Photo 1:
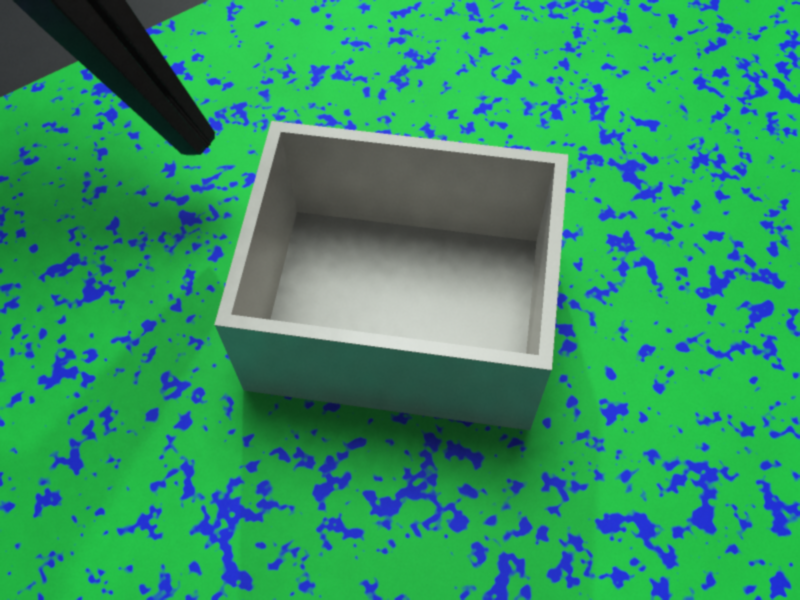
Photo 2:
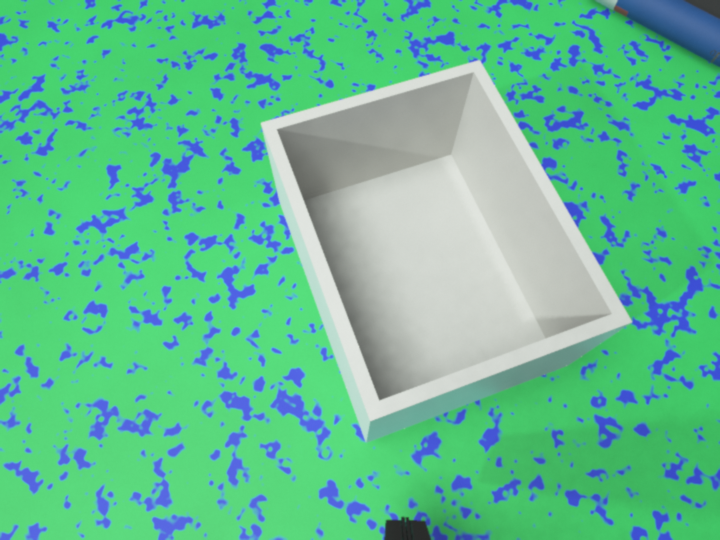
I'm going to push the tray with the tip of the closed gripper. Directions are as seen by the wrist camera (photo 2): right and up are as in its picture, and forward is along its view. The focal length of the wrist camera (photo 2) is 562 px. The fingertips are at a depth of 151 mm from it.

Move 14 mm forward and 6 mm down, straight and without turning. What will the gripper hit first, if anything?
Nothing

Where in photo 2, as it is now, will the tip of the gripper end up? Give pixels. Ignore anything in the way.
(399, 532)
